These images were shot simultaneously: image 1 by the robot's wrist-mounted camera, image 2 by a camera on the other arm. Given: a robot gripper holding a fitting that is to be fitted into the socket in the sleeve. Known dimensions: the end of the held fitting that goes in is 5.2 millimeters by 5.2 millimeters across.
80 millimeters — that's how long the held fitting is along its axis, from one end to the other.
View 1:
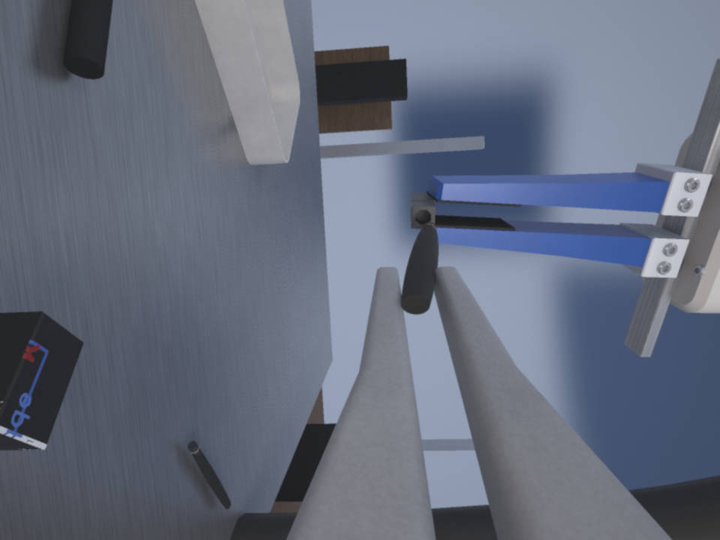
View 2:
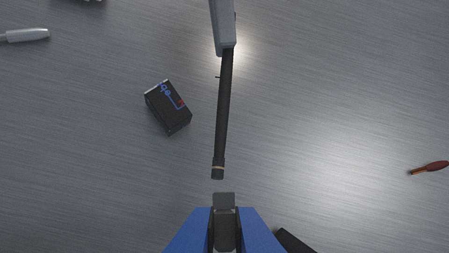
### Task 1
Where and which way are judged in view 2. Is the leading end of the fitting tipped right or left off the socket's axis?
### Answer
left
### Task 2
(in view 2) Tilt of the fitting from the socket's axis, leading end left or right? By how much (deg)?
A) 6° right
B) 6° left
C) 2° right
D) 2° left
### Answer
B
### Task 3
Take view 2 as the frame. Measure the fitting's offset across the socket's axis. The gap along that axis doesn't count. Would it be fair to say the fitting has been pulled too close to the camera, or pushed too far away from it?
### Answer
pulled
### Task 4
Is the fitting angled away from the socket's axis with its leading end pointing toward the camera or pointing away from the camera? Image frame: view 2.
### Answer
toward
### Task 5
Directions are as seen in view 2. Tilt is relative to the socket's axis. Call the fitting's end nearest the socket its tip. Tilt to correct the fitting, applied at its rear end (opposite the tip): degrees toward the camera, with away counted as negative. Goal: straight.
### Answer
6°
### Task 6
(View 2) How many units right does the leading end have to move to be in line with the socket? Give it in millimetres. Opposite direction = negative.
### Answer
+3
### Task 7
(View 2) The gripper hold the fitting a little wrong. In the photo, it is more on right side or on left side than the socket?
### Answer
Left side
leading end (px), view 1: (429, 229)
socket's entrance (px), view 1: (423, 217)
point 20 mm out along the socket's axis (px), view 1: (425, 234)
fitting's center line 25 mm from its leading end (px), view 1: (426, 244)
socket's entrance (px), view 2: (223, 192)
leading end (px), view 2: (217, 178)
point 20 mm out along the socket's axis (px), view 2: (222, 145)
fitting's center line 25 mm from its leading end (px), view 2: (221, 122)
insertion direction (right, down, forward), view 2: [0.02, 0.98, -0.22]
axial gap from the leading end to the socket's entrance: 5 mm
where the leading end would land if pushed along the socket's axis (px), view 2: (217, 192)
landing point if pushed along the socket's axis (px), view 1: (428, 224)
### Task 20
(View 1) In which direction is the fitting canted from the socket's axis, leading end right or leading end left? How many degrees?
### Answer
right, 4°
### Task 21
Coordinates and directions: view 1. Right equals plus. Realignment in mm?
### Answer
-1 mm
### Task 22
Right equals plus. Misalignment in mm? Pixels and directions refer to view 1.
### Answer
1 mm
